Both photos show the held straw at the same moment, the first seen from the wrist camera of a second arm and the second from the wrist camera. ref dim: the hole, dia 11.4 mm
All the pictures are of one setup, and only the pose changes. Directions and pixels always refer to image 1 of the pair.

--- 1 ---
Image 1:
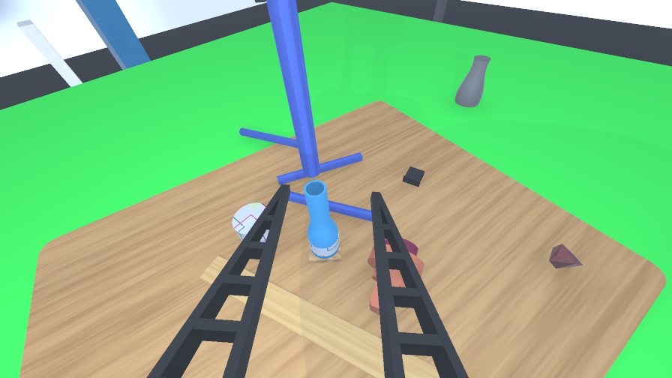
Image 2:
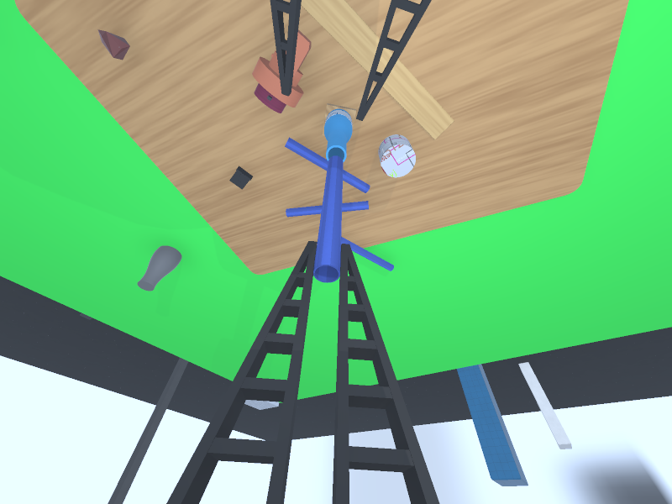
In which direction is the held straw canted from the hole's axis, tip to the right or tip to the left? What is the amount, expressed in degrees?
0°

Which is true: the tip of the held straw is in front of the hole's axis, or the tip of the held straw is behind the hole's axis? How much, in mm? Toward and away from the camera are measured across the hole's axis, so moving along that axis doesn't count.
in front, 1.9 mm

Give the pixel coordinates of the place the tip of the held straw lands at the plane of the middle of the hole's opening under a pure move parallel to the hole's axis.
[315, 190]

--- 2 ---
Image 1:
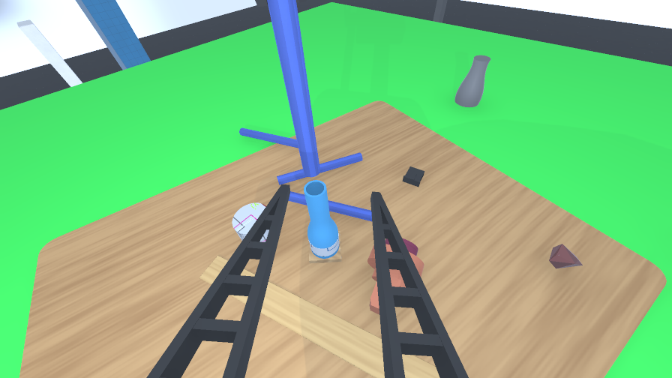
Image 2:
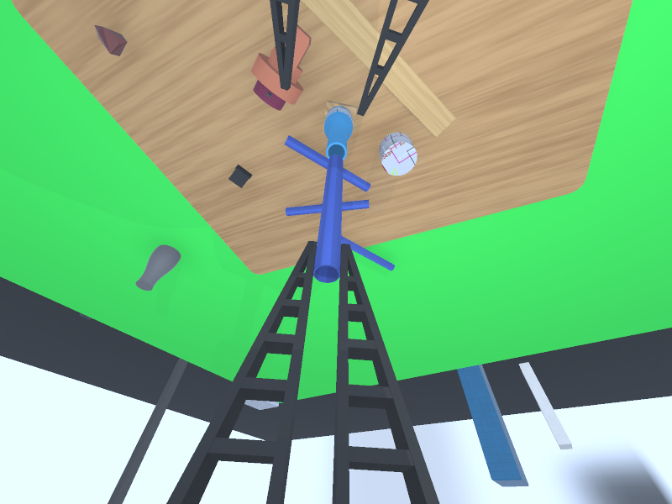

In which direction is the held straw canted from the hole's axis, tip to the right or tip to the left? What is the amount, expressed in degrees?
0°

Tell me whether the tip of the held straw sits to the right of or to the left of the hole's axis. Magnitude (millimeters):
0.0 mm

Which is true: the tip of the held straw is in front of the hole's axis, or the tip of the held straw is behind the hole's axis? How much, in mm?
0.0 mm

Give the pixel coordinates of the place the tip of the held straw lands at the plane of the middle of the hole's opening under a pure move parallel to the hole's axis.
[315, 188]

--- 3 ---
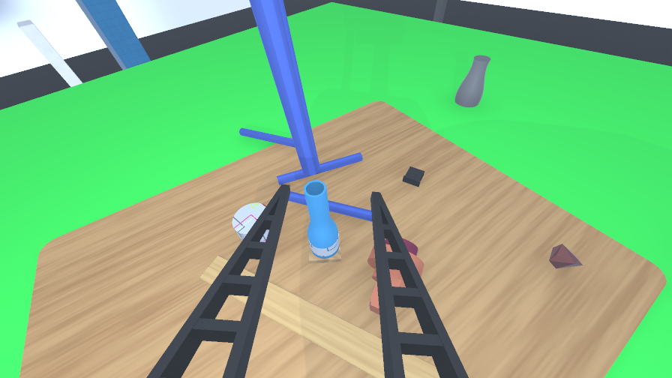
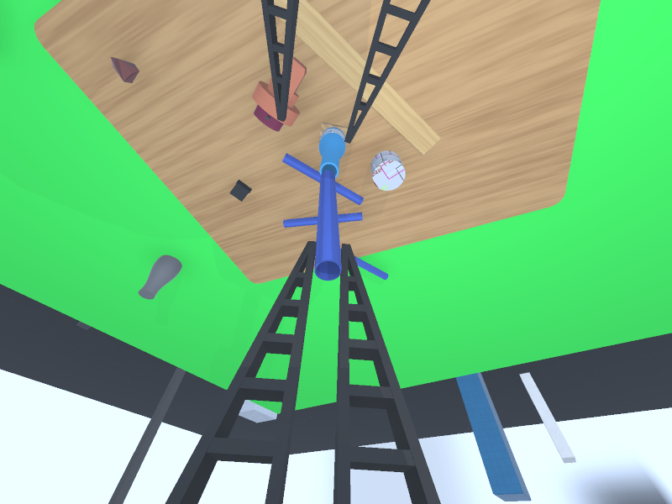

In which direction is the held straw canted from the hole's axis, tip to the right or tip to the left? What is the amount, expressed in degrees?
right, 3°

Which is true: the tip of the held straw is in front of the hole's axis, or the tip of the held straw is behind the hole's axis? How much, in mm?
in front, 5.8 mm

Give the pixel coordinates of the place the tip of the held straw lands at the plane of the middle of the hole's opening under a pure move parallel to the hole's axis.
[316, 195]
